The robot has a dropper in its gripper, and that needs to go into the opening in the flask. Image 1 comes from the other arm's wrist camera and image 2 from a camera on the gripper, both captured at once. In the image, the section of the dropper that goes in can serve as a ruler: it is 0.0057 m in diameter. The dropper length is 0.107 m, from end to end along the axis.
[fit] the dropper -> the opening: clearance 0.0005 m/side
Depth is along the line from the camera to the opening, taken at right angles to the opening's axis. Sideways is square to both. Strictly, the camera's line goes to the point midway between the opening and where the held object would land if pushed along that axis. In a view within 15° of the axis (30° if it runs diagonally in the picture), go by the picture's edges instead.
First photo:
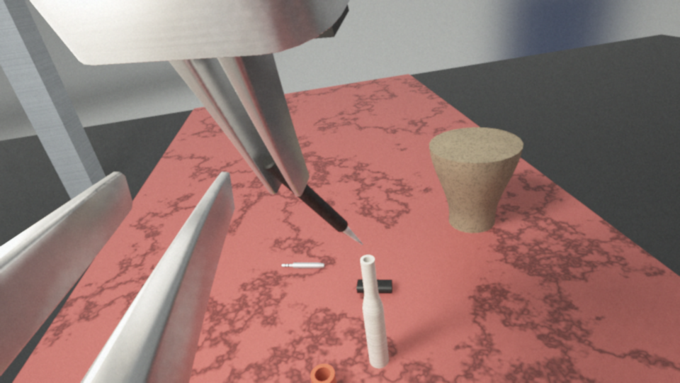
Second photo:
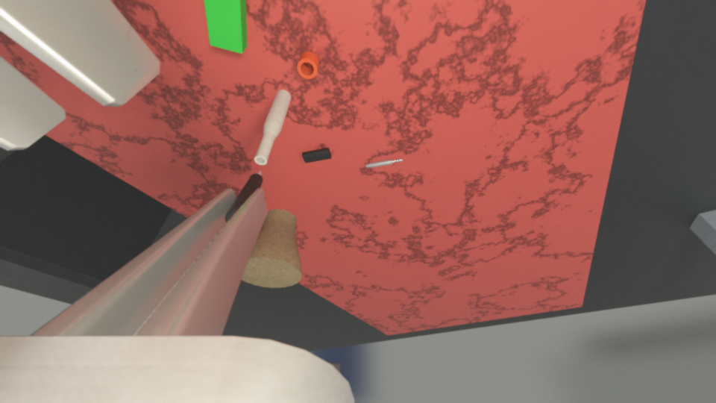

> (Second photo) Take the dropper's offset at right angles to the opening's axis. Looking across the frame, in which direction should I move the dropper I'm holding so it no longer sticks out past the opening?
To the left.
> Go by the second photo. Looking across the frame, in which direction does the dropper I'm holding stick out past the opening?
To the right.
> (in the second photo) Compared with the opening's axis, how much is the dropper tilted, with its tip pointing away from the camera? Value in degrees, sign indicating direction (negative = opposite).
33
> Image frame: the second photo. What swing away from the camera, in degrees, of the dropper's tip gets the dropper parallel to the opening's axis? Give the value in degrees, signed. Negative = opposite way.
-33
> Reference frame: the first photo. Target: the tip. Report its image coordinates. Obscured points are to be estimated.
(362, 244)
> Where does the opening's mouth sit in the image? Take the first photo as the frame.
(367, 259)
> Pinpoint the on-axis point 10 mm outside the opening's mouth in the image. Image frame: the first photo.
(366, 248)
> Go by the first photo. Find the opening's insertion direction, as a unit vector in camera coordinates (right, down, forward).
[0.13, 0.87, 0.48]
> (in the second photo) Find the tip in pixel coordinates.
(260, 171)
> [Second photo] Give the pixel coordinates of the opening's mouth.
(260, 160)
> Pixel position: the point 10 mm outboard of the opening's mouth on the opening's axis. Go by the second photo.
(257, 168)
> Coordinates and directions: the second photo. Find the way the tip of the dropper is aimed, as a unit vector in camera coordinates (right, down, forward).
[-0.23, -0.31, 0.92]
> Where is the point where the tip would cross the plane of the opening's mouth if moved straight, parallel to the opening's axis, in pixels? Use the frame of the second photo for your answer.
(264, 161)
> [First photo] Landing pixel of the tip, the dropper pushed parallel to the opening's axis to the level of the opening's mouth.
(364, 258)
